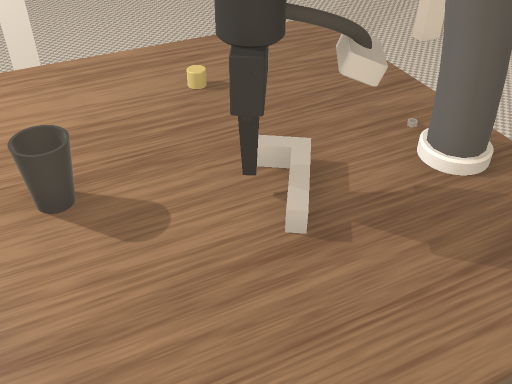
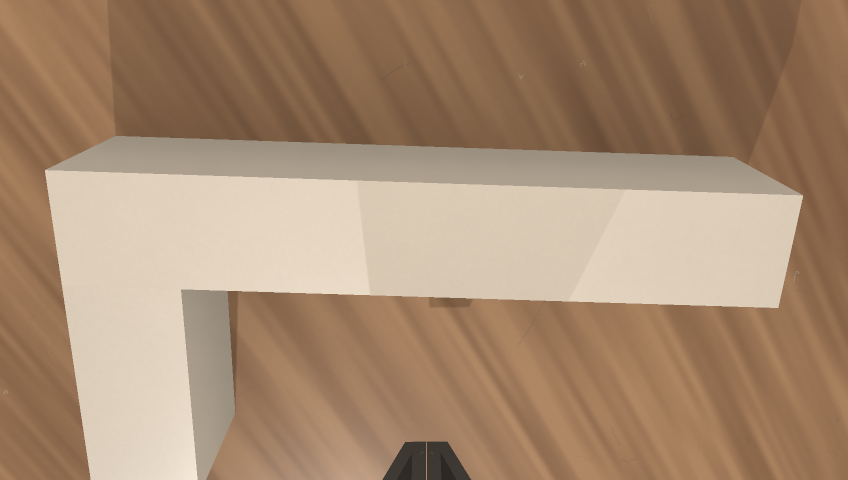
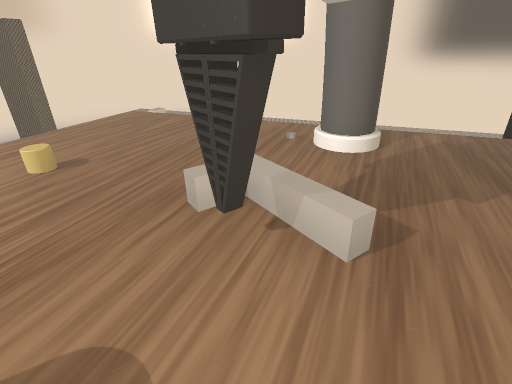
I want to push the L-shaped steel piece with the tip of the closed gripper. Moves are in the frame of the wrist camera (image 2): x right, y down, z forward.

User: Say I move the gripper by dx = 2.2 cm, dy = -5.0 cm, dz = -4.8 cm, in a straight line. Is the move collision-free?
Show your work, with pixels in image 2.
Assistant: Path of the gripper's tip: [426, 470] to [566, 247]
Height above the table: 2.5 cm to 5.4 cm
Nothing is in the way.
Answer: Yes.
